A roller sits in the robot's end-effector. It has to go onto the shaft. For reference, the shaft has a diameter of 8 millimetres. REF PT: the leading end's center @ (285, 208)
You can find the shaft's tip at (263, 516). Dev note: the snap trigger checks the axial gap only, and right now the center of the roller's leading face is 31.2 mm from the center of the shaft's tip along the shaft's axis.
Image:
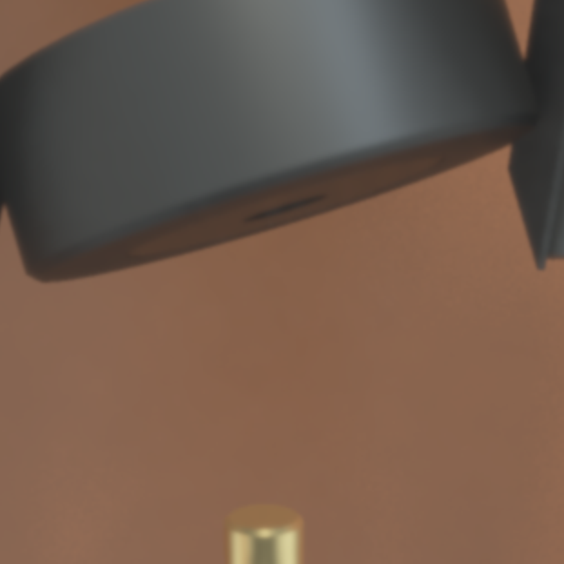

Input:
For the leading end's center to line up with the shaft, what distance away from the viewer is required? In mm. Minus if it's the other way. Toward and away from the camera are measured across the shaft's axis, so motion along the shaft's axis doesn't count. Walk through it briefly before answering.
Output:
Leading end at (285, 208), shaft at (263, 516)
Gap along the axis ≈ 31.2 mm
Pushed straight on, it lands at (286, 518)
Its miss has a component of 1.9 px toward the viewer
Scale that way ≈ 3.67 px/mm
Offset = 1.9 / 3.67 = 0.5 mm
Answer: 0.5
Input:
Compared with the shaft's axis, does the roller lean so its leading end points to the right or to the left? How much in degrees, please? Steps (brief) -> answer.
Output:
Leading end at (285, 208)
10 mm back along its center line: (254, 107)
If it were straight, that would be at (284, 101)
The difference has a component of 30.0 px to the left
At about 10.62 px/mm, that's 30.0 / 10.62 = 2.8 mm
Its back end leans asin(2.8 / 10) = 16° that way, so its leading end points to the right
Answer: 16° right
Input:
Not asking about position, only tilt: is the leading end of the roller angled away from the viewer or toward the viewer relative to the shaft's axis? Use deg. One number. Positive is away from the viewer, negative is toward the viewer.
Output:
-12
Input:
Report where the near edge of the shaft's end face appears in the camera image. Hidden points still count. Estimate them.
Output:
(263, 529)
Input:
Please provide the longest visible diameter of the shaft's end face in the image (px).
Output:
69
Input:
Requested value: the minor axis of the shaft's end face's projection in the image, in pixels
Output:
25
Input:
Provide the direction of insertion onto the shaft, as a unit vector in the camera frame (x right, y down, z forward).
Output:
[0.01, 0.98, 0.20]
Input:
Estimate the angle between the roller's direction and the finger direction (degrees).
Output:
44
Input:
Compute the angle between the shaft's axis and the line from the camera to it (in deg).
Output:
69
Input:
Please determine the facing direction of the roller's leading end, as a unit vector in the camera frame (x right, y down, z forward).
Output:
[0.29, 0.96, -0.01]
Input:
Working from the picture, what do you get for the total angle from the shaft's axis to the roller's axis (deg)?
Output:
20
